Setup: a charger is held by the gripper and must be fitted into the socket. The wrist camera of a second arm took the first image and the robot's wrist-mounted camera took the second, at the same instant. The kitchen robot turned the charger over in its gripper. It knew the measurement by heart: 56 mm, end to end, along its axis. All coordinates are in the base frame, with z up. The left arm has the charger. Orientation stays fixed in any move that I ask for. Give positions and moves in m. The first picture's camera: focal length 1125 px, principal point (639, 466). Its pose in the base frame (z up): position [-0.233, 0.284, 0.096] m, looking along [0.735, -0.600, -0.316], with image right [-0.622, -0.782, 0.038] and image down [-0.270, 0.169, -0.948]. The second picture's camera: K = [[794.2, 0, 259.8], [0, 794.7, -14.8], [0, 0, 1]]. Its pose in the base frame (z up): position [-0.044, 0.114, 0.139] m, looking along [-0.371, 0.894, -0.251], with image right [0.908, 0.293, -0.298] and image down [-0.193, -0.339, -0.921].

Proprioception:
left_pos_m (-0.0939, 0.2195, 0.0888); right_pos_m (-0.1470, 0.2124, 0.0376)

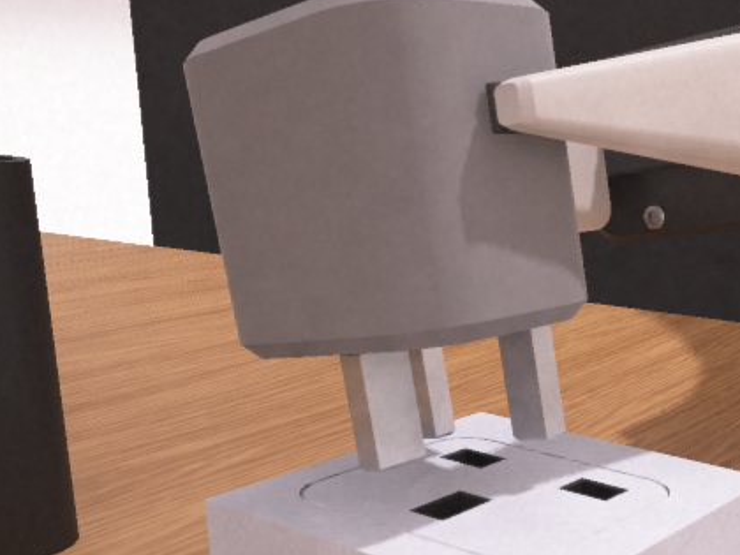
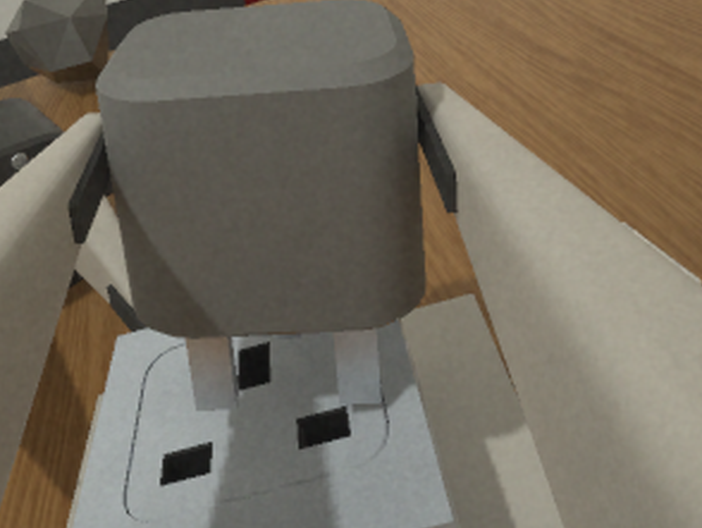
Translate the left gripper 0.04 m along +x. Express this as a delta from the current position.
(0.0400, 0.0000, 0.0000)

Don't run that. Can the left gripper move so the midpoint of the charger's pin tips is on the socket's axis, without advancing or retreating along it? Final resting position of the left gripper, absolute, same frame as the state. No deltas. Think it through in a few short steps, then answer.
Now at (-0.0939, 0.2195, 0.0888)
Move by (-0.0065, -0.0045, 0.0000)
x: -0.0939 - 0.0065 = -0.1004
y: 0.2195 - 0.0045 = 0.2150
z: 0.0888 + 0.0000 = 0.0888
So: (-0.1004, 0.2150, 0.0888)
